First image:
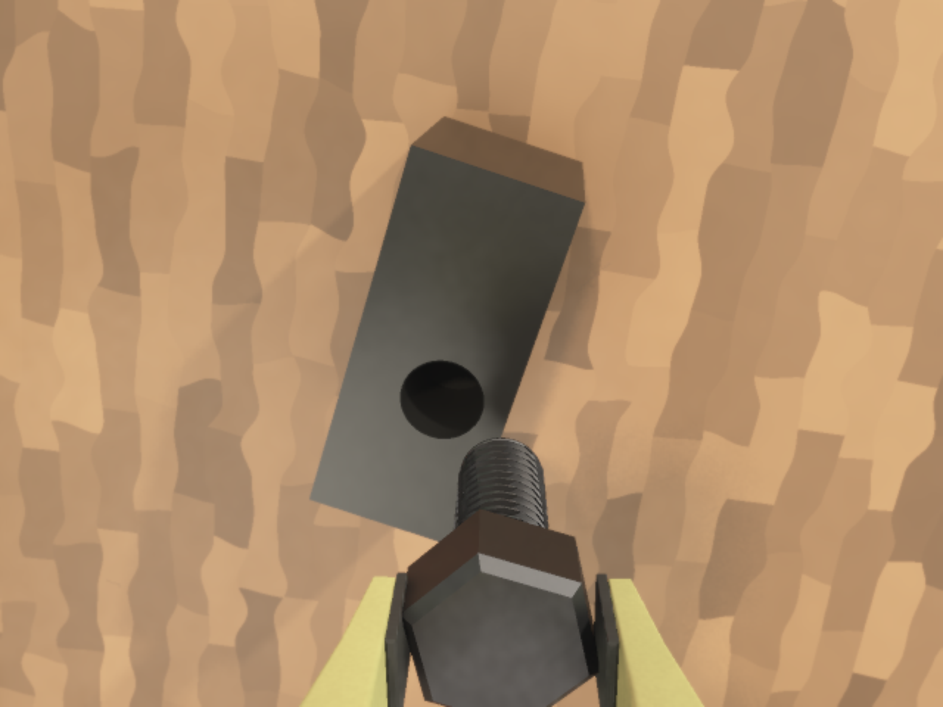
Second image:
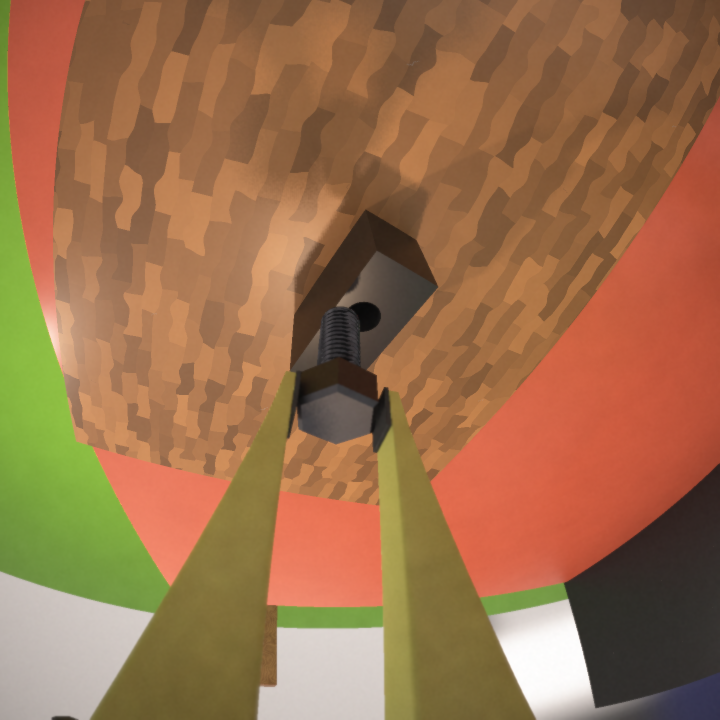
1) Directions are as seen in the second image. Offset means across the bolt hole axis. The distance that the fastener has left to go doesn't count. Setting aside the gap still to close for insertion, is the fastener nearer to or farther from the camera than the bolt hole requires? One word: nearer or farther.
nearer
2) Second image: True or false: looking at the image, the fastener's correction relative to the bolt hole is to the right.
True
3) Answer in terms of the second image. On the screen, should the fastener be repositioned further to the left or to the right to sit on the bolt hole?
It should be repositioned further to the right.
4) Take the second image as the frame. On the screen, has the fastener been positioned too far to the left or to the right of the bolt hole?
It has been positioned too far to the left.
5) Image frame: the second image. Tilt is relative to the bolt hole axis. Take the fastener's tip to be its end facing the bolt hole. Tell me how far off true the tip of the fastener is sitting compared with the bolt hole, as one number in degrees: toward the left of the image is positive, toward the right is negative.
-4°
